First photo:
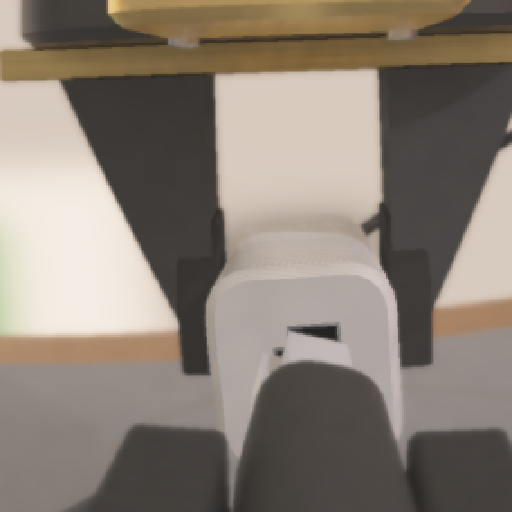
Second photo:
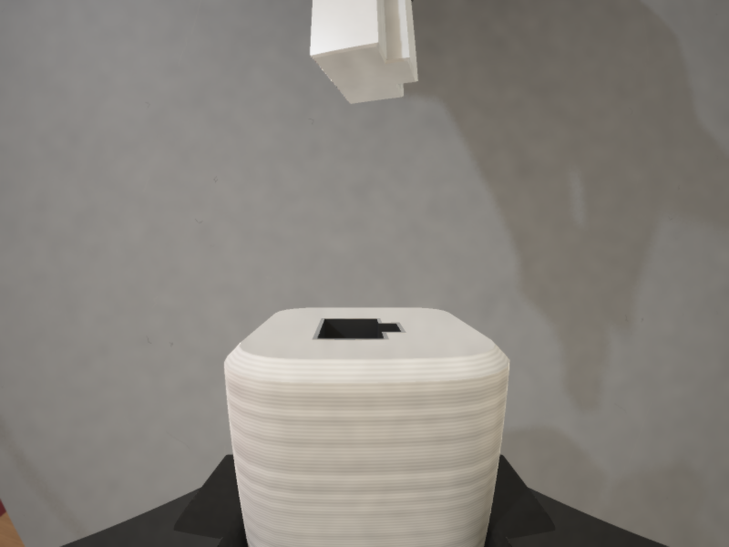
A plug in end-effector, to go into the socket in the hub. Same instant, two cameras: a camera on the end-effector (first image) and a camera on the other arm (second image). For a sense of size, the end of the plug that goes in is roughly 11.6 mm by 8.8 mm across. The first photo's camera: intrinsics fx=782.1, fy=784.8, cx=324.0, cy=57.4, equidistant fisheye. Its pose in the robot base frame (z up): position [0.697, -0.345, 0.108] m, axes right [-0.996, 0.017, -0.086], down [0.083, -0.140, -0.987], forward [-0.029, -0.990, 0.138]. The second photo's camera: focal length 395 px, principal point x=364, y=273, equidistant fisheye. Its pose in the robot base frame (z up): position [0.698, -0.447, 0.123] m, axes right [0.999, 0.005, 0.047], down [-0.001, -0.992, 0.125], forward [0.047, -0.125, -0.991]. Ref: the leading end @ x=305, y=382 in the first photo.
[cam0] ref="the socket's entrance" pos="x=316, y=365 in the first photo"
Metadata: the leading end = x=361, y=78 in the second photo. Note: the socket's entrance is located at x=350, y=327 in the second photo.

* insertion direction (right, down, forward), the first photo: [-0.02, 0.07, 1.00]
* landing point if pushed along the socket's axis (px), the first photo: x=305, y=322
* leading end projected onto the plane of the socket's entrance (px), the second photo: x=361, y=341
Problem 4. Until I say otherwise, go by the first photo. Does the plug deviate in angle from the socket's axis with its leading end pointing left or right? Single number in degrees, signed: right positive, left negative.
-1.3
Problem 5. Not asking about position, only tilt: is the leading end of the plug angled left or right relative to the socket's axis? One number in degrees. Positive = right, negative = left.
-1.3
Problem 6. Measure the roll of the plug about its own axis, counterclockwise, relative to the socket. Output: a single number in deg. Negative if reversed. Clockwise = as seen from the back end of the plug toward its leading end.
-18.4
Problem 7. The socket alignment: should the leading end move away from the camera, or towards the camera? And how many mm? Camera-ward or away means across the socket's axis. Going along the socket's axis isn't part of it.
away, 7 mm
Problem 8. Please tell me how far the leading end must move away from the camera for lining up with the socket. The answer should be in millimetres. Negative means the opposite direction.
+7
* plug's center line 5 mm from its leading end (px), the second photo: x=361, y=40
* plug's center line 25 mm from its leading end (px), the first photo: x=312, y=500
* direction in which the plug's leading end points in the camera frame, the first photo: [-0.05, 0.00, 1.00]
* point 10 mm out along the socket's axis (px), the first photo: x=317, y=387
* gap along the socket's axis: 27 mm
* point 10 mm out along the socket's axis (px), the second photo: x=350, y=241
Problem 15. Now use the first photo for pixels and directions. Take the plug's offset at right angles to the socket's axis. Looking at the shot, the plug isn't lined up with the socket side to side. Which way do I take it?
Right
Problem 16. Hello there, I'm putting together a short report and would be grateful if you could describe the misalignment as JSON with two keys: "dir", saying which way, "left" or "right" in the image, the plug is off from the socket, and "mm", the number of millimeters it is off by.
{"dir": "left", "mm": 1}
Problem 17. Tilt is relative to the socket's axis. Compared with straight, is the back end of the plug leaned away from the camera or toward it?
Away from the camera
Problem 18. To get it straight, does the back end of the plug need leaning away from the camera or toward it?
Toward the camera
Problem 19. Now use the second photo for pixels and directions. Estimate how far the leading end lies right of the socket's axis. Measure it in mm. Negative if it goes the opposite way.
+1
